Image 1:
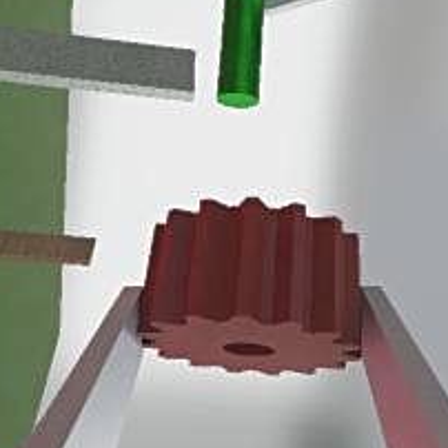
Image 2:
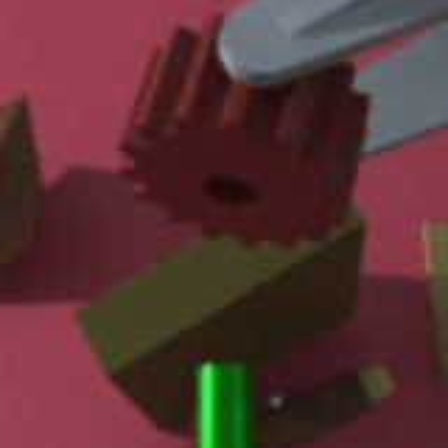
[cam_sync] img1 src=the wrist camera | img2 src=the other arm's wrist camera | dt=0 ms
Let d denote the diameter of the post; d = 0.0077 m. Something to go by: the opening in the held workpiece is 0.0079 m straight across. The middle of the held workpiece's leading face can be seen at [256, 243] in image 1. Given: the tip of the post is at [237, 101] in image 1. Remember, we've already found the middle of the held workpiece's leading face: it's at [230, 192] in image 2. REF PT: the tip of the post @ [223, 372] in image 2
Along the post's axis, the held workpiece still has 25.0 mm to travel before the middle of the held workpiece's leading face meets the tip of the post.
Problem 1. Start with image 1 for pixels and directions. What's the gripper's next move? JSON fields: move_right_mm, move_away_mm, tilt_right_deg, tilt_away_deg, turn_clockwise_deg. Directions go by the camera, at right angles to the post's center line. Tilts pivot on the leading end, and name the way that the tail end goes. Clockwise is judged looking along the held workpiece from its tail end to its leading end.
{"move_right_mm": -4.8, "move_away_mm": 0.9, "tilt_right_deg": 2, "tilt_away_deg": 15, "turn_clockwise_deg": 0}
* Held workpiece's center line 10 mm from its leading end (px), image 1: [252, 304]
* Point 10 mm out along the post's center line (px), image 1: [233, 155]
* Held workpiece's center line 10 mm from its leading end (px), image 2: [247, 134]
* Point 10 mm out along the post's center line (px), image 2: [223, 303]
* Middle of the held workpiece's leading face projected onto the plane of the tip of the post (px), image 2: [231, 362]
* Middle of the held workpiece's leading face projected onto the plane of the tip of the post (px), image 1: [264, 100]

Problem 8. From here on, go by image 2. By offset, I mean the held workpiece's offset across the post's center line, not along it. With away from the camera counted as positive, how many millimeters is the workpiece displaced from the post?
-4.7 mm

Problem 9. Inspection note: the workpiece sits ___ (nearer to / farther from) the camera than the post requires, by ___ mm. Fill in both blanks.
Nearer to, 4.7 mm

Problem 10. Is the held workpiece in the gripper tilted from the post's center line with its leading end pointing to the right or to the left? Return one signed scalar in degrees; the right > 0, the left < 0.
-14.6

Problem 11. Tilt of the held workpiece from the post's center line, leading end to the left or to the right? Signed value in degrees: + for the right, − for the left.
-14.6
